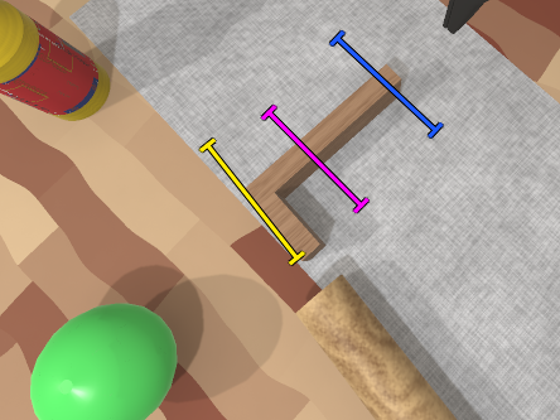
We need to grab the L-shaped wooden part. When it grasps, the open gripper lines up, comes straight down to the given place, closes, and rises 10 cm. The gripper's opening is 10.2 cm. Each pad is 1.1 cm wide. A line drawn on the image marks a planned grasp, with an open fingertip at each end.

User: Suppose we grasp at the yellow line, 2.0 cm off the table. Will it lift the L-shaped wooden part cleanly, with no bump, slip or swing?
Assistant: No.
